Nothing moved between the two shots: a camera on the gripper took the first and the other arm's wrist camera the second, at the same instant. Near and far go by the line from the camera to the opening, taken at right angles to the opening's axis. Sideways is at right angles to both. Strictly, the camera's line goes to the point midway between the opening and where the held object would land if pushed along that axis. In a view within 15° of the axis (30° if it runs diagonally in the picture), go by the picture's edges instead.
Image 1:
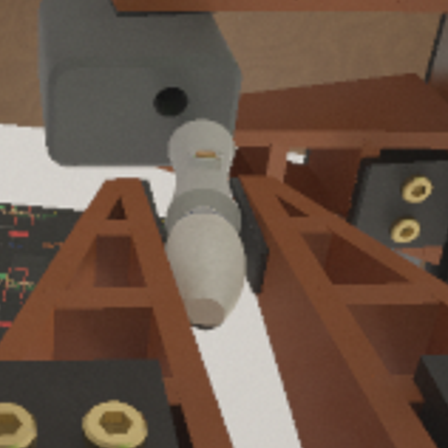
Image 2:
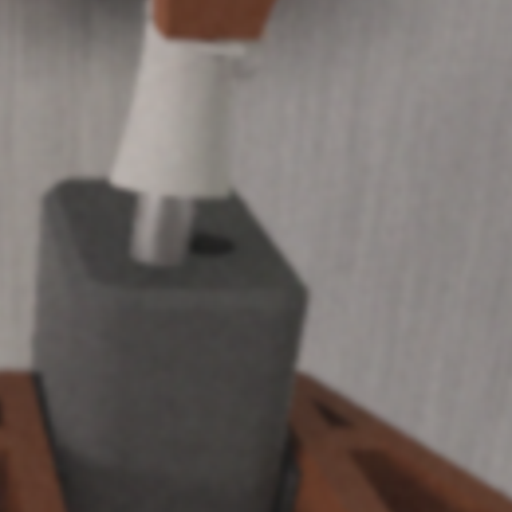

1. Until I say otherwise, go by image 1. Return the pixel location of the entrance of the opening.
(170, 102)
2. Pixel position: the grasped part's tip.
(200, 132)
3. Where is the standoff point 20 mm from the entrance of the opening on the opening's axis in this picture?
(198, 180)
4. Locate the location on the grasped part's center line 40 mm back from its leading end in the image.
(204, 294)
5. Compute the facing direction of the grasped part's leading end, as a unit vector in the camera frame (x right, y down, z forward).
[0.19, -0.46, 0.87]
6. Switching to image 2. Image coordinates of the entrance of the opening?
(204, 244)
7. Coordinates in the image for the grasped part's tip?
(157, 259)
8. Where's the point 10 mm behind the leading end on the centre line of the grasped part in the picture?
(178, 125)
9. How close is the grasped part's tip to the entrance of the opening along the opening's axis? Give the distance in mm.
1 mm
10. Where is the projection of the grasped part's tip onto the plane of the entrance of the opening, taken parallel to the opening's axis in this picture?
(157, 266)
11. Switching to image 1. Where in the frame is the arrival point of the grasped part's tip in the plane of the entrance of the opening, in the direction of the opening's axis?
(199, 130)
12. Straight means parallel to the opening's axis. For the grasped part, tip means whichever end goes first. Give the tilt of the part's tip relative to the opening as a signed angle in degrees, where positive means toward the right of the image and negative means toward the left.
+8°
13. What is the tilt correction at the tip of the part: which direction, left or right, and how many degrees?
Left, 8°
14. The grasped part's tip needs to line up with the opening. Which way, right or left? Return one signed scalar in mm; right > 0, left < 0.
-2
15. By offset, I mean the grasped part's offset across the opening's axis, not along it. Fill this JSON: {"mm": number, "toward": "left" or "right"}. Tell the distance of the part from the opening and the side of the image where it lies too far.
{"mm": 2, "toward": "right"}
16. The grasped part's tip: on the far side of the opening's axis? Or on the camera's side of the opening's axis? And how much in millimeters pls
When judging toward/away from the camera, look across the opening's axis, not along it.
Far side, 6 mm
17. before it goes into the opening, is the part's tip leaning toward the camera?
no
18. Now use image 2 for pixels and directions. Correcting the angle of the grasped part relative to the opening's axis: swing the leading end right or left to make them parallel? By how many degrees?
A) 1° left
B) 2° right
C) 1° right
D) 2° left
B
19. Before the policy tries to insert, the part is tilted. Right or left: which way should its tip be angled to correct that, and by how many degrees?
Right, 2 degrees
